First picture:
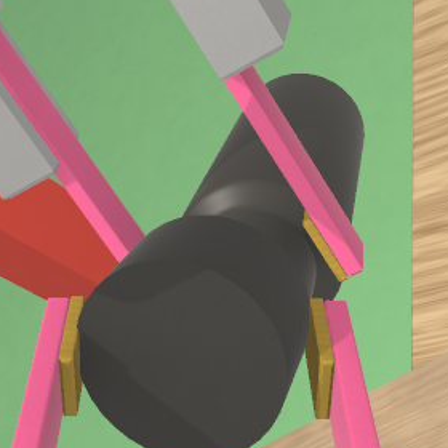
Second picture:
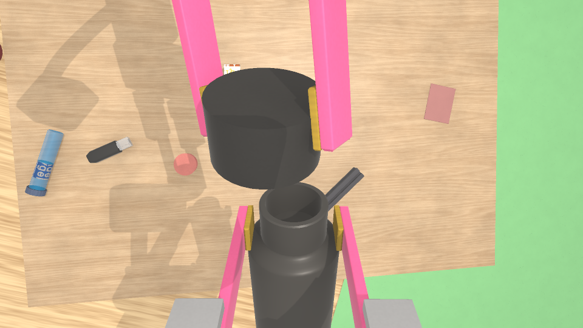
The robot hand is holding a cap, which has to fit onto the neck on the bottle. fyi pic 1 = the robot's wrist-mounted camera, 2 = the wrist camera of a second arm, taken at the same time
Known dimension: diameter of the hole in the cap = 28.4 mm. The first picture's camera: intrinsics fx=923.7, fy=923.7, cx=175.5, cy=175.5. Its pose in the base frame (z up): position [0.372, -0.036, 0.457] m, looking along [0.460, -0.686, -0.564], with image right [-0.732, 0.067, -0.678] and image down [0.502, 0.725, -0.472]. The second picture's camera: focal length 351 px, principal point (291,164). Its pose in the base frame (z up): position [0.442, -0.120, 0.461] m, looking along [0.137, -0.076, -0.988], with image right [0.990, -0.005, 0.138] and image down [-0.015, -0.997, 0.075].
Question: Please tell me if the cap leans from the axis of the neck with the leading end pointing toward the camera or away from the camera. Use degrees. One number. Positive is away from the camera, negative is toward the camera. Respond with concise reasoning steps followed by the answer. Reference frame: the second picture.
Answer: If it were straight, the cap would be seen about 57° from end-on
It's seen about 52° from end-on
Its tail end leans 57 - 52 = 5° toward the camera, so its leading end points away from the camera
Answer: +5
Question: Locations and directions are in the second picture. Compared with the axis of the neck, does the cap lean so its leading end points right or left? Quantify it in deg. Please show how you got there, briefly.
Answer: Leading end at (265,152)
10 mm back along its center line: (265,124)
If it were straight, that would be at (264,122)
The difference has a component of 1.2 px right
At about 3.55 px/mm, that's 1.2 / 3.55 = 0.3 mm
Its tail end leans asin(0.3 / 10) = 2° that way, so its leading end points left
Answer: 2 degrees left
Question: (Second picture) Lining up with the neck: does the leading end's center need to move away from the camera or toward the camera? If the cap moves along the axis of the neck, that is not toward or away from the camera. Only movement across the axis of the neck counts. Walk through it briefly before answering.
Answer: The second picture: leading end at (265,152), neck at (293,202)
The first picture: leading end at (213,307), neck at (242,301)
Let g be the gap along the axis, d the offset away from the second picture's camera, and s the offset to the right in the second picture
s ≈ -9.0 mm
In the second picture it looks 14.8 mm out along the axis: 0.76 g + 0.65 d + 0.03 s = 14.8
In the first picture it looks -4.2 mm across the axis (right is positive): 0.77 d - 0.64 s = -4.2
Solving: g = 30.9 mm, d = -12.9 mm
Answer: Away
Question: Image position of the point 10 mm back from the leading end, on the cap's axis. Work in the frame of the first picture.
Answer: (196,334)
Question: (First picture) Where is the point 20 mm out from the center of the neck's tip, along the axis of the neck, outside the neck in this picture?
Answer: (224,353)
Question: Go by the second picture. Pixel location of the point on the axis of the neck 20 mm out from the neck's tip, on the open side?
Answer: (293,158)
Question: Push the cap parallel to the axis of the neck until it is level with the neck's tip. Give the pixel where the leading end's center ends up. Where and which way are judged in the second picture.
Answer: (269,227)
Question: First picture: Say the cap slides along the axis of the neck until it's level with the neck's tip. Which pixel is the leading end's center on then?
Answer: (244,230)
